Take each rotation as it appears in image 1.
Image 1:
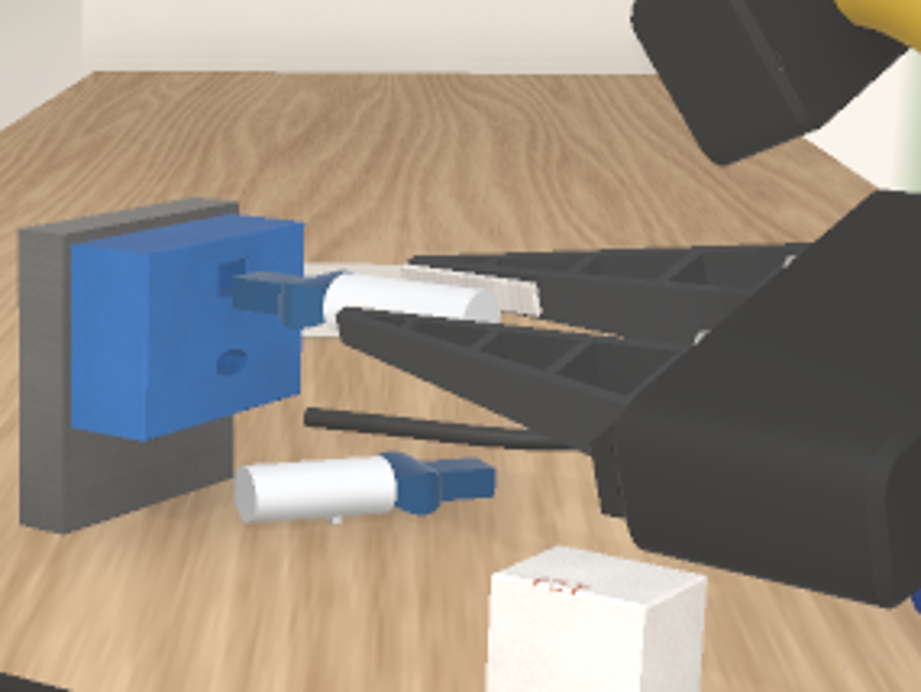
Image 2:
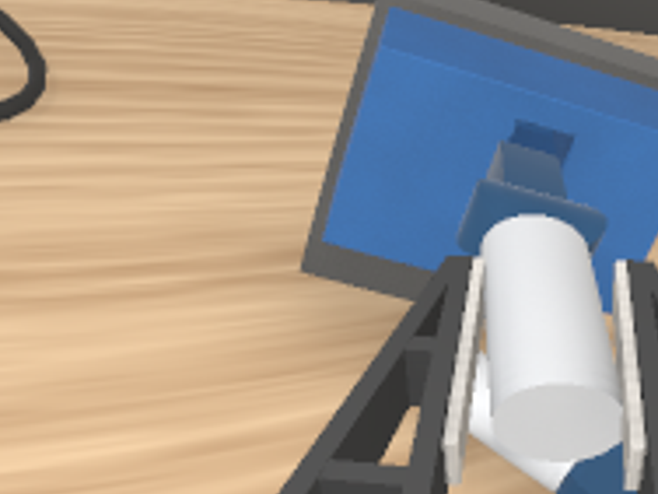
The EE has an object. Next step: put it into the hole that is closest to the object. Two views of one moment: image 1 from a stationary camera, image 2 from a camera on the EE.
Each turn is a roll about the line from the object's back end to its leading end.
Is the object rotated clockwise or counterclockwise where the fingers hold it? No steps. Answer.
Clockwise
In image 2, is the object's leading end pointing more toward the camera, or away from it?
Away
